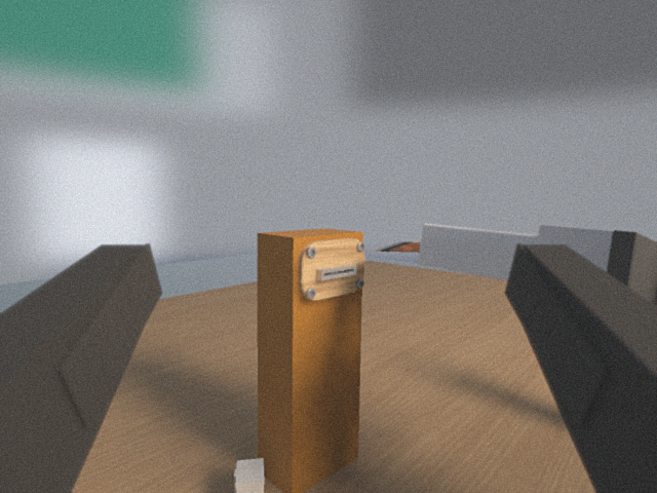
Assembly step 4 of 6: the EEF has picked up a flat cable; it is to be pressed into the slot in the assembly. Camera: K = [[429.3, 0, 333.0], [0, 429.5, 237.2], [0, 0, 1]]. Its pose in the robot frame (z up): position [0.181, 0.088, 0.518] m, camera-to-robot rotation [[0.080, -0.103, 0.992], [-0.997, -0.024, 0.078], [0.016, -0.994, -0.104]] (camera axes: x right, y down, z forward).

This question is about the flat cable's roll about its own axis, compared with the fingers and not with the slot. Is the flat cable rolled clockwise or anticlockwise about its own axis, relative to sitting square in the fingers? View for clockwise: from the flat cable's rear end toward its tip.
Anticlockwise
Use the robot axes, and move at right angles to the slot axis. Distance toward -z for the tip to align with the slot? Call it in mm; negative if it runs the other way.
13.9
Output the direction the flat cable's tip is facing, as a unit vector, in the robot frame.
[0.63, 0.77, -0.08]
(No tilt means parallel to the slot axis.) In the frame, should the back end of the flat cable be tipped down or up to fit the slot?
down
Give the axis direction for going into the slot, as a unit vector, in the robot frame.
[0.66, 0.76, 0.00]
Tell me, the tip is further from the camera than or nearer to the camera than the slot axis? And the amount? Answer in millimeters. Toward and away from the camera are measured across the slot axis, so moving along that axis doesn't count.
Further, 25.2 mm
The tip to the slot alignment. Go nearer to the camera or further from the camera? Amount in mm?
Nearer, 25.2 mm
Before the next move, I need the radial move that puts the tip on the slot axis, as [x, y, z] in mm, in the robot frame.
[-21.6, 18.7, -13.9]
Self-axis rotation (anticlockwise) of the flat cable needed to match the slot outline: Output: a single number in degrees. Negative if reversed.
-7
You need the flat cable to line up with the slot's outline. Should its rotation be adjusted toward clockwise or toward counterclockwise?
It should be adjusted toward clockwise.
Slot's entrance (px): (340, 272)
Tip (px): (387, 246)
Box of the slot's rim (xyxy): [324, 268, 354, 276]
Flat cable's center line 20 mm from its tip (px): (416, 247)
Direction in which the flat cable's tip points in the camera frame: [-0.72, 0.00, 0.69]
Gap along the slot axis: 11.0 mm
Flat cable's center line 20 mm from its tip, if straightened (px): (415, 250)
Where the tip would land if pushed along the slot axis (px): (373, 244)
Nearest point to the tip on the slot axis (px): (354, 275)
